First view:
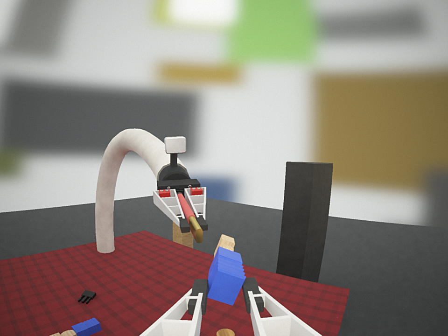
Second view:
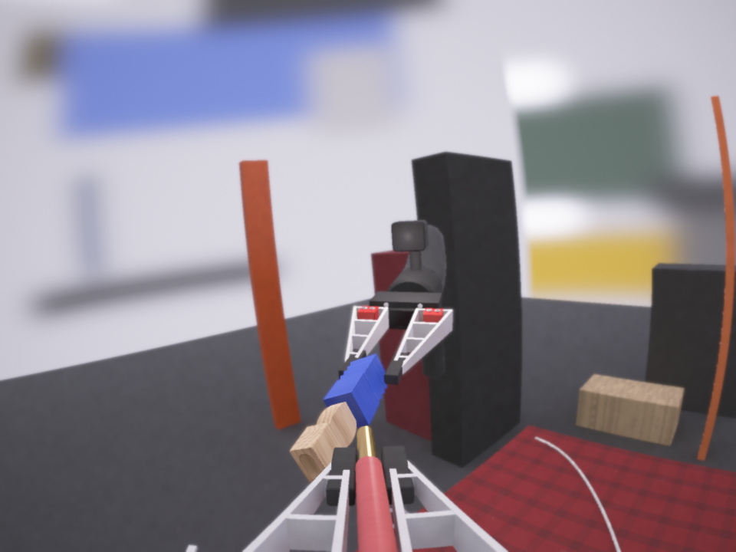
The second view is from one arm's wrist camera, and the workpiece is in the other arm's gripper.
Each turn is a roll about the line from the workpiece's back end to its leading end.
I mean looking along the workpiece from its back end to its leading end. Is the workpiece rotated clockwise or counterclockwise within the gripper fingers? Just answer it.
clockwise
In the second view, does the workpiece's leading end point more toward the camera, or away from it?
toward
